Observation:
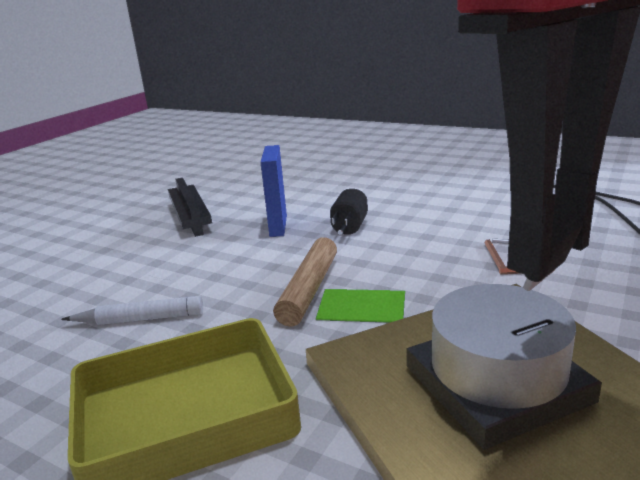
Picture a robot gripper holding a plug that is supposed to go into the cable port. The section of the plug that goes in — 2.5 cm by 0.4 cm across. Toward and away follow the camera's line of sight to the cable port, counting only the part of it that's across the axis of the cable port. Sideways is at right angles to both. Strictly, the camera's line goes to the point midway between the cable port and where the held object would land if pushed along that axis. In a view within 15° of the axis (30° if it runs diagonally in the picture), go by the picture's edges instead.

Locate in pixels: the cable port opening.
(532, 327)
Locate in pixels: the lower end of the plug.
(539, 278)
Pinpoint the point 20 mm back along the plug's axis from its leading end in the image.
(552, 249)
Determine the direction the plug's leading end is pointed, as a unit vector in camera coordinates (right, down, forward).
[-0.06, 0.73, 0.68]
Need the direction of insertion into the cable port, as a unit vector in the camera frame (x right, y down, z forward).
[0.07, 0.90, 0.43]
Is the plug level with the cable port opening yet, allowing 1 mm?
No
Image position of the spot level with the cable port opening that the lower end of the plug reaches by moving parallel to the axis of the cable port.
(534, 328)
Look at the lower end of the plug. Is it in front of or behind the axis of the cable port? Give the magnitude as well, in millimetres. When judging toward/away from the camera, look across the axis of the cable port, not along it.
In front, 0.6 mm
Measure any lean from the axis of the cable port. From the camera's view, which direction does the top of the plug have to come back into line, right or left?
Left
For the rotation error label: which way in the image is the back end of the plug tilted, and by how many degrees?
Right, 13°
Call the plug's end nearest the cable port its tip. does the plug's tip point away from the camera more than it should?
yes
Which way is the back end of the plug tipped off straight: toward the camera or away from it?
The back end is tipped toward the camera.
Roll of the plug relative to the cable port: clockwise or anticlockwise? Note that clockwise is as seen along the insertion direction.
Anticlockwise
